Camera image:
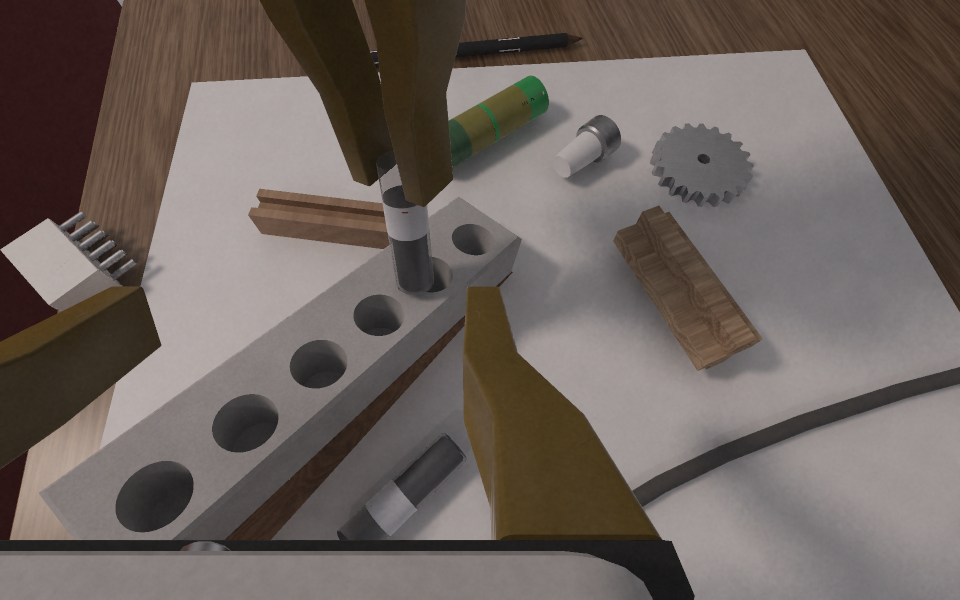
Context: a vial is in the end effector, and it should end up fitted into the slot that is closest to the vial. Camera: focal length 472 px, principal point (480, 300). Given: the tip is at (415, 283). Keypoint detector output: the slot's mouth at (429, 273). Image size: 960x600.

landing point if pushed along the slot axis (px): (415, 286)
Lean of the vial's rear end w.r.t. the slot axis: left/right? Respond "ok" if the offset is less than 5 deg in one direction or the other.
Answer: left
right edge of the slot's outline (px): (452, 276)
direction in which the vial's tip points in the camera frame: [0.00, 0.72, 0.69]
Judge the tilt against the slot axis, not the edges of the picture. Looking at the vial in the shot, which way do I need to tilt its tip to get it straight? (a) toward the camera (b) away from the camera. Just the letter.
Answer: b
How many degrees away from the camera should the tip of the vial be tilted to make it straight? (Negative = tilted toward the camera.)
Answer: 10°
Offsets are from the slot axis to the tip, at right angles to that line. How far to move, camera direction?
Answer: 7 mm away from the camera.
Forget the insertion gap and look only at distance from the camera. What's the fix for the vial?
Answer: Move it away from the camera.
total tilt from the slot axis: 13 deg
